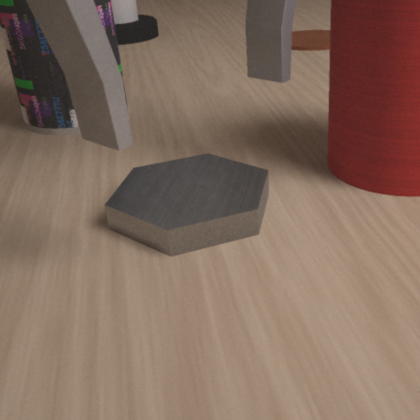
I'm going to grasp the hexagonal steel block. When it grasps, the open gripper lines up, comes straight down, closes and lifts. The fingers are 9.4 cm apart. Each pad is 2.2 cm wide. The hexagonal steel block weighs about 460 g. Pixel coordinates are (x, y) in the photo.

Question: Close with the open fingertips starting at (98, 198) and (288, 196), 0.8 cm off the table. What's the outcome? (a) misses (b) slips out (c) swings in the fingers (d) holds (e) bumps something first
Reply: d
